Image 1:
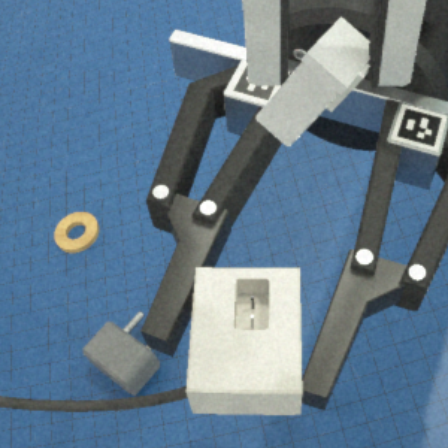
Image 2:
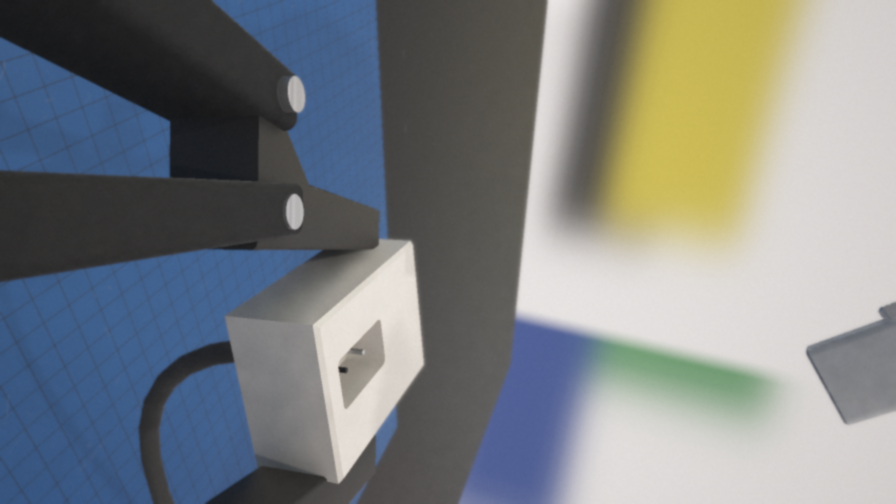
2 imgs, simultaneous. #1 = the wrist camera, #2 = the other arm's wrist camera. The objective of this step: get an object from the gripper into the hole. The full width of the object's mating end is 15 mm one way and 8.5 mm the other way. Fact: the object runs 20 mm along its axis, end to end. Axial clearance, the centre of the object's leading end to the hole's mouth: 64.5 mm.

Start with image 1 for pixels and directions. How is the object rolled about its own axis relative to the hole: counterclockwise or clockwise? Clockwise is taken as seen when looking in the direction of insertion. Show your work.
Across its leading end, its midline runs from (270, 100) to (303, 129)
Matched to the hole, that would run from (268, 106) to (306, 122)
So it's rolled about 29° clockwise
=> Clockwise
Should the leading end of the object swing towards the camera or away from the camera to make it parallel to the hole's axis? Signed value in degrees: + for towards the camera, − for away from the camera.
3
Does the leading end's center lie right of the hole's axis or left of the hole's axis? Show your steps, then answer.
Leading end at (287, 114), hole at (252, 303)
Gap along the axis ≈ 64.5 mm
Pushed straight in, it lands at (285, 286)
Its miss has a component of 33.6 px right
Scale that way ≈ 3.82 px/mm
Offset = 33.6 / 3.82 = 8.8 mm
=> Right
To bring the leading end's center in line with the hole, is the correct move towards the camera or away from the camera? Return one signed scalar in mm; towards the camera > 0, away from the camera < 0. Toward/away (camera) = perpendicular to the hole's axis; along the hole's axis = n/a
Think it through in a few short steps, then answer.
Image 1: leading end at (287, 114), hole at (252, 303)
Image 2: leading end at (823, 382), hole at (363, 362)
Let g be the gap along the axis, d the offset away from image 1's camera, and s the offset to the right in image 1
s ≈ 8.8 mm
In image 1 it looks 35.5 mm out along the axis: 0.49 g + 0.87 d - 0.04 s = 35.5
In image 2 it looks 53.9 mm out along the axis: 0.9 g - 0.36 d - 0.25 s = 53.9
Solving: g = 64.3 mm, d = 5.0 mm
=> 5.0
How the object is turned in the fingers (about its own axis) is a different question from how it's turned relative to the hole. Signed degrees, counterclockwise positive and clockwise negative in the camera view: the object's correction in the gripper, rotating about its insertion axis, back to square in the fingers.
29°
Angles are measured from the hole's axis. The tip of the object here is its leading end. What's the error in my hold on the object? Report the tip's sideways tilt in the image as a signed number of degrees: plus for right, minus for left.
-30°
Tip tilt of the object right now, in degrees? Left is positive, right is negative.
+30°
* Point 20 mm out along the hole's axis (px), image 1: (249, 262)
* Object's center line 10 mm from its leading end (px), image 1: (315, 83)
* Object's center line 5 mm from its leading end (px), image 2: (869, 367)
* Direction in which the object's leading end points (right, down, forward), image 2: [-0.79, 0.44, 0.43]
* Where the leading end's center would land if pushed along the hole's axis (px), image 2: (341, 330)
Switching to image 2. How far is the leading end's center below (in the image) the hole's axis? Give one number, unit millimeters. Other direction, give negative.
-4.6
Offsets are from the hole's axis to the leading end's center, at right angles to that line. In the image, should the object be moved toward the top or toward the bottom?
Bottom
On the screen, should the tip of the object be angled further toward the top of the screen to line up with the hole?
Yes
